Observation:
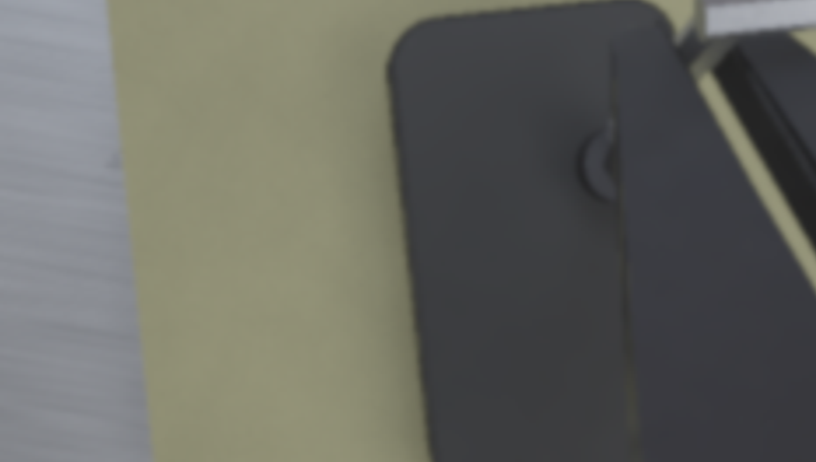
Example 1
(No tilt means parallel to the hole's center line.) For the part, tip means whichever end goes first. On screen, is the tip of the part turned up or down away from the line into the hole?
down
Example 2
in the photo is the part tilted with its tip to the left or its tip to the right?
right
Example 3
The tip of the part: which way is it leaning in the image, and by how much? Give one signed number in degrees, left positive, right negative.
-2°
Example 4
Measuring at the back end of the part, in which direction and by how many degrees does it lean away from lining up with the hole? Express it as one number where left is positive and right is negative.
+2°
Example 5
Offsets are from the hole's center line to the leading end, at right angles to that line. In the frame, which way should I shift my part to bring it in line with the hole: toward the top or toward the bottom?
bottom
